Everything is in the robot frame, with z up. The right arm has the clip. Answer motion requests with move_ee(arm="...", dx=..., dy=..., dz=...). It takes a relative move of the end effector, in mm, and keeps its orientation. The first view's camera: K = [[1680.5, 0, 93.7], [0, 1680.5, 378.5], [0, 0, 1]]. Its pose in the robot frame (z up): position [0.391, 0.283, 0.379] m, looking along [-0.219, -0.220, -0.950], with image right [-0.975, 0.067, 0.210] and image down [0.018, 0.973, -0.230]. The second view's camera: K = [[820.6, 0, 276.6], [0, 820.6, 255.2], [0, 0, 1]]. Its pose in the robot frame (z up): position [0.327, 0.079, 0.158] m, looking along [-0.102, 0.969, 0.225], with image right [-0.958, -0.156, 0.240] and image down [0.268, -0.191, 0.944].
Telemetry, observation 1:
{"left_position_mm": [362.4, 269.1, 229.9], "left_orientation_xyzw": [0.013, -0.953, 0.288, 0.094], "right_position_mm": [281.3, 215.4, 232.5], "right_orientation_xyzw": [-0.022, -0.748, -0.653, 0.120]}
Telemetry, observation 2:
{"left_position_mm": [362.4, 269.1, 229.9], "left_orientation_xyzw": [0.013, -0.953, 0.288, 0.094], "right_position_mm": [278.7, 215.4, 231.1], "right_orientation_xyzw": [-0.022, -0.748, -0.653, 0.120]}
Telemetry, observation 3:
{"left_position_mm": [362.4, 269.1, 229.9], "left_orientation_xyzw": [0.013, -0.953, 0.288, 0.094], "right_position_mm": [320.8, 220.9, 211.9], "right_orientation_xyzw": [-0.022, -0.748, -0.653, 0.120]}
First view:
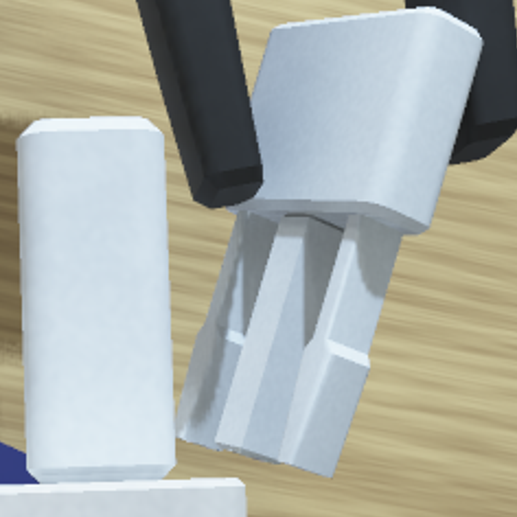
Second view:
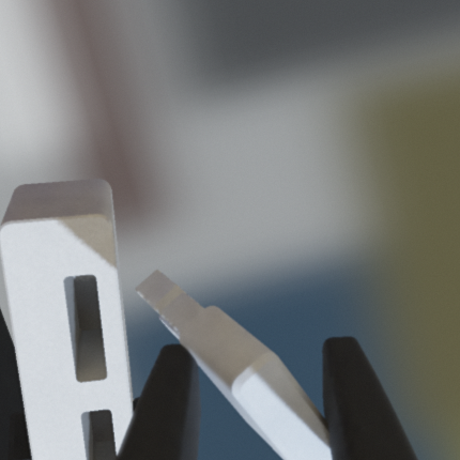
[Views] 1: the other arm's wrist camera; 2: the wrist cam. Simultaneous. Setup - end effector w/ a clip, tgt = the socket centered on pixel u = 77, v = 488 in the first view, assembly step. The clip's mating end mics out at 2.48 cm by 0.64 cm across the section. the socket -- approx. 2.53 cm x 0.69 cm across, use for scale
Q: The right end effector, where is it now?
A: [320.8, 220.9, 211.9]
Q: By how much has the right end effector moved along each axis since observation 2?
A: [42.1, 5.5, -19.2]
